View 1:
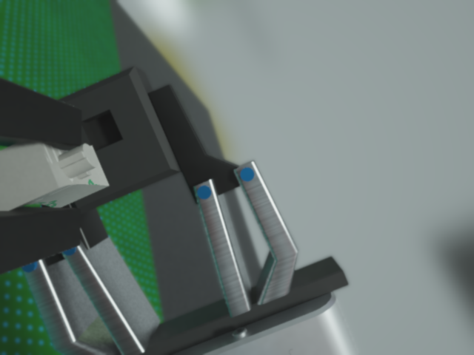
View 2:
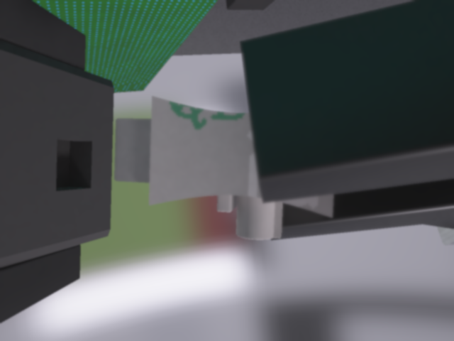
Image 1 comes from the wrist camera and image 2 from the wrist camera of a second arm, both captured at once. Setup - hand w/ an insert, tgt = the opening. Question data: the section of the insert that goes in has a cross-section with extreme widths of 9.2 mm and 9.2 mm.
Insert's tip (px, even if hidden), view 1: x=84, y=177
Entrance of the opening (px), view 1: x=101, y=130
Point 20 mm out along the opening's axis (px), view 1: x=75, y=130
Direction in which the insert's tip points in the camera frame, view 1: [0.06, 0.00, 1.00]
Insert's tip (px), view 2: x=128, y=150
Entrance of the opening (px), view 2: x=75, y=164
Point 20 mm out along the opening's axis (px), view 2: x=161, y=168
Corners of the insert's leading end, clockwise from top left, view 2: x=115, y=119, x=140, y=124, x=138, y=176, x=114, y=179
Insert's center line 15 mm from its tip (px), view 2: x=220, y=153
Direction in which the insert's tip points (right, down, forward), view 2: [-0.98, -0.05, 0.18]
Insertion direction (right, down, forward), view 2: [-0.95, -0.04, 0.31]
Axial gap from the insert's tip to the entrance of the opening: 20.9 mm
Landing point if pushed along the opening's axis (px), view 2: x=24, y=147
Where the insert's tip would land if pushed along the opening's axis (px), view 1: x=110, y=170

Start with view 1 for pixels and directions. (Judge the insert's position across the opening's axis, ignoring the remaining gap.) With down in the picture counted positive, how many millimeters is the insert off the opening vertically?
13.1 mm

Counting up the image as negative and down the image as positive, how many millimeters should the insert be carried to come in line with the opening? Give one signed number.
-13.1 mm

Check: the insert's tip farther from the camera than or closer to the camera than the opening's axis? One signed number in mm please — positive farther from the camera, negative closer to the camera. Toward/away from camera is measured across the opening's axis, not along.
-0.5

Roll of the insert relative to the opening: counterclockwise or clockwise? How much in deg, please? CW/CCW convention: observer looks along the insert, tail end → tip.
Counterclockwise, 1 degree

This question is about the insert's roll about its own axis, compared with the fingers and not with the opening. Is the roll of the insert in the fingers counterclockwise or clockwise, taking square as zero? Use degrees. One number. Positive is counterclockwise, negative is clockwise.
24

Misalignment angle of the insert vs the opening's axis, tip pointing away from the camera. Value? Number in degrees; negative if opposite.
-1
